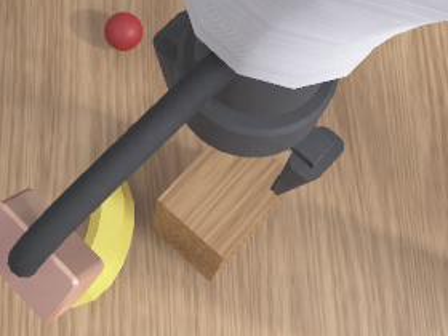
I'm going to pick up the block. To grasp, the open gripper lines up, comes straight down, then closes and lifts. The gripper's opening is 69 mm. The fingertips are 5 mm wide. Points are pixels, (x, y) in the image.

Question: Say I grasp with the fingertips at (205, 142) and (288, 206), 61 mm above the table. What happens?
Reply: It's held firmly, and lifts cleanly.
